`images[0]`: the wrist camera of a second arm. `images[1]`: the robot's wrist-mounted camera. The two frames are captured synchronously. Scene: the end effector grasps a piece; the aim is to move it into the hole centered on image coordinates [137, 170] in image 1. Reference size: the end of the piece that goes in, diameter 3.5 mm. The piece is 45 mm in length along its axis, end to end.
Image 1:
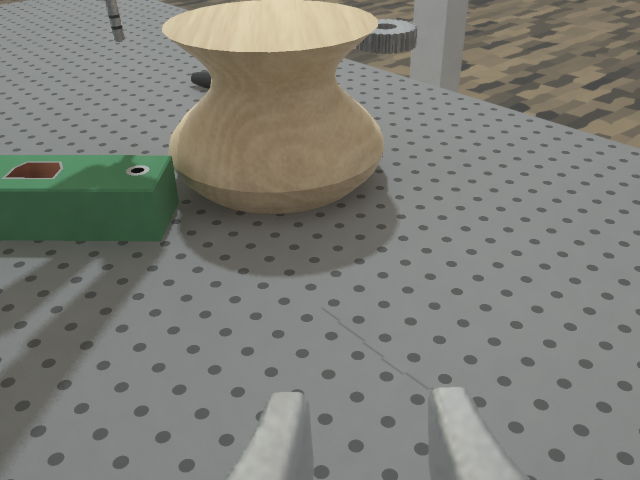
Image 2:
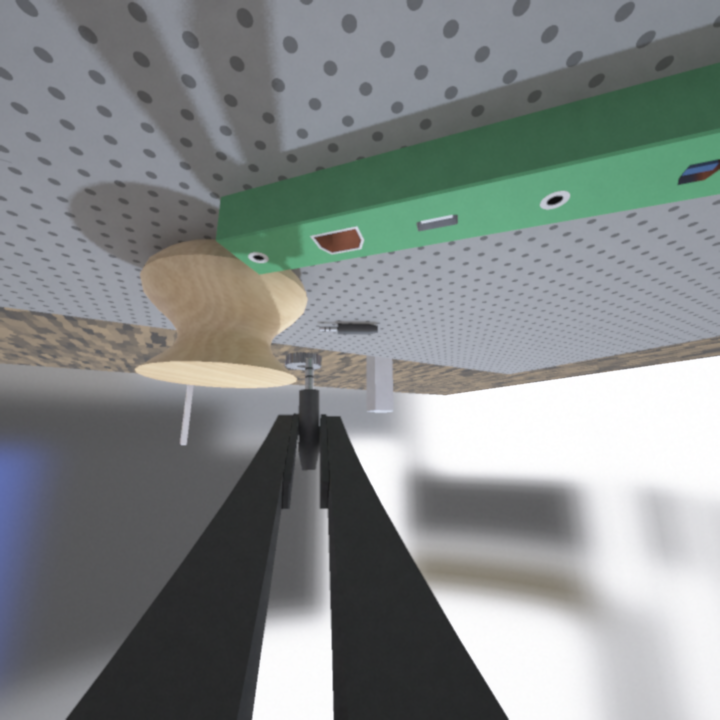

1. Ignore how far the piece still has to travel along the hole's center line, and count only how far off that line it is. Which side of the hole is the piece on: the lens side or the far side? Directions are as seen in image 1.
the far side
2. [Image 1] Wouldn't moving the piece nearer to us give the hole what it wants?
Yes
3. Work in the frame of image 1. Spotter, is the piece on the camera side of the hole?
No
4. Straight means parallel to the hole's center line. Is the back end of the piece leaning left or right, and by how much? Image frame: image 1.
Left, 3.3°
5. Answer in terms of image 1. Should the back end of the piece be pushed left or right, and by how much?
Right, 3.3°
